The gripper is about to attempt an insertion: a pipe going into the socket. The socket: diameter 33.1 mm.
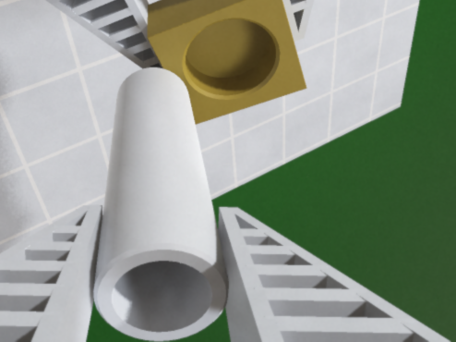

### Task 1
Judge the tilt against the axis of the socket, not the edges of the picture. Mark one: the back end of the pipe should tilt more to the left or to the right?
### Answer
left
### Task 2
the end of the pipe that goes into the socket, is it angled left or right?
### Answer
left
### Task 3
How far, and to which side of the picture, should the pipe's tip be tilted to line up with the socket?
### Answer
3° to the right
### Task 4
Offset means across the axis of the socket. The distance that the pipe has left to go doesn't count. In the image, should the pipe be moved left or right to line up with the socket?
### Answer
Right
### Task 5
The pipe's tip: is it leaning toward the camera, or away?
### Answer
away
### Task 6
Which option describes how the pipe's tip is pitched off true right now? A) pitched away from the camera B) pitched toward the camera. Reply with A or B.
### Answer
A
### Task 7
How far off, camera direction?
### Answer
12 mm too far from the camera.
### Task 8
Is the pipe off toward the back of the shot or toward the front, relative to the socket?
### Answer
Toward the back
